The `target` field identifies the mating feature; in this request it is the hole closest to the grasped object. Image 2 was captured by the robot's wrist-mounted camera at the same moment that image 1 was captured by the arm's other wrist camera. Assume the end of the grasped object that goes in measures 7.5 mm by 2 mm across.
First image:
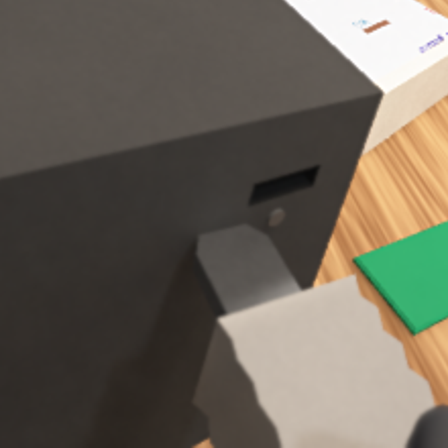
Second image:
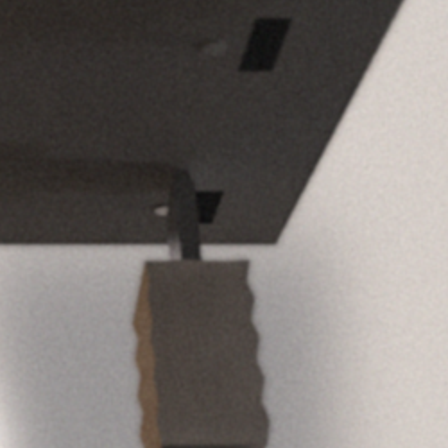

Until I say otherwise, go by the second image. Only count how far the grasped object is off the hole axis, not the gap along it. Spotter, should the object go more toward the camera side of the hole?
No

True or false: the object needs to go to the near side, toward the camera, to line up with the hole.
False

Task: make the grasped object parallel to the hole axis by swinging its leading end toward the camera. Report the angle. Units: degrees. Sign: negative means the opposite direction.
+6

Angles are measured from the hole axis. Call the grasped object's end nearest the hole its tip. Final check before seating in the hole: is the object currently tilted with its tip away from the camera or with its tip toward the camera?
It is tilted with its tip 6° away from the camera.

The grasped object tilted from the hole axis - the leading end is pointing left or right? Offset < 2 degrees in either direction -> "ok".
ok

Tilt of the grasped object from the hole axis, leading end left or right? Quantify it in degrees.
left, 1 degree

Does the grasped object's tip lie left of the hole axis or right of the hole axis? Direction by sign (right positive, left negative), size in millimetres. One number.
-3

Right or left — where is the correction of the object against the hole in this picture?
Right
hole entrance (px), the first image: (285, 185)
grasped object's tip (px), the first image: (221, 234)
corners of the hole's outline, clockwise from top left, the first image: (254, 183), (320, 164), (313, 186), (246, 207)
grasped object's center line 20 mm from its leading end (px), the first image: (314, 403)
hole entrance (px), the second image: (204, 207)
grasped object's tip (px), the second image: (178, 183)
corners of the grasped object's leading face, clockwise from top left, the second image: (174, 170), (187, 170), (181, 196), (168, 196)
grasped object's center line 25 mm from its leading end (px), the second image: (199, 408)
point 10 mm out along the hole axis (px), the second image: (210, 293)
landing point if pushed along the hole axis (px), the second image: (177, 179)
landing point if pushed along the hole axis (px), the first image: (219, 231)
